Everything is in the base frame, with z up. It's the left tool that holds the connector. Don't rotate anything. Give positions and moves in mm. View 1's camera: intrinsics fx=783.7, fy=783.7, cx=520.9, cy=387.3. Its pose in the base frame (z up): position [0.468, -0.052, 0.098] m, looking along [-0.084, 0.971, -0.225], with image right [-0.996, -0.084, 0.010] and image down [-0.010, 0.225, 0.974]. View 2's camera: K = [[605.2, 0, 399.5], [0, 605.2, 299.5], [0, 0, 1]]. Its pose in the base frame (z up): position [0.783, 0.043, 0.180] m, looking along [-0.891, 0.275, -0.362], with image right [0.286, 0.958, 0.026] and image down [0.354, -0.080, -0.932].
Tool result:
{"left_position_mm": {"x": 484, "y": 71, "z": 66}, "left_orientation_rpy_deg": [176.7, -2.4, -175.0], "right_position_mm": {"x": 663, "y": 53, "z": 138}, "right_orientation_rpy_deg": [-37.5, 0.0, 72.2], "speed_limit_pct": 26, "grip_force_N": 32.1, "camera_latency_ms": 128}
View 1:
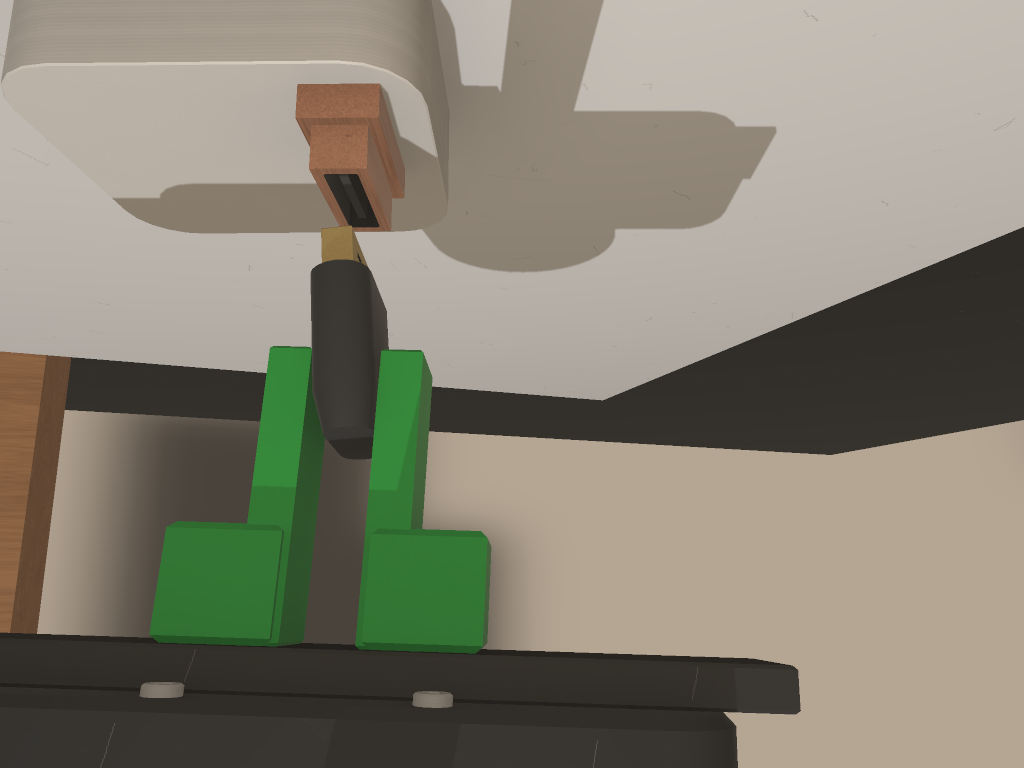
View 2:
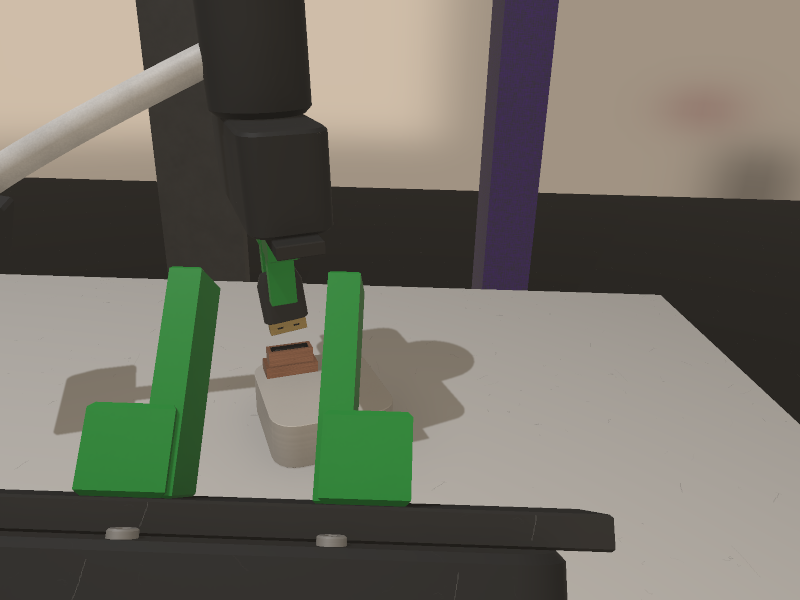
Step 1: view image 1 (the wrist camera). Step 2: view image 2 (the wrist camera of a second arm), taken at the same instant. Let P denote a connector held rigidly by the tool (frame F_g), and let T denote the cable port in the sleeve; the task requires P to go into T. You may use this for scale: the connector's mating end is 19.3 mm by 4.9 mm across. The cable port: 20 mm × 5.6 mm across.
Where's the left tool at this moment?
{"x": 484, "y": 71, "z": 66}
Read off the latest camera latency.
128 ms
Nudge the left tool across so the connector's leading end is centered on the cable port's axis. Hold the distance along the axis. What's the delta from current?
{"x": 0, "y": 0, "z": 0}
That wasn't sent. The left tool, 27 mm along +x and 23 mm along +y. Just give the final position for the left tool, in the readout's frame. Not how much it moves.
{"x": 511, "y": 94, "z": 66}
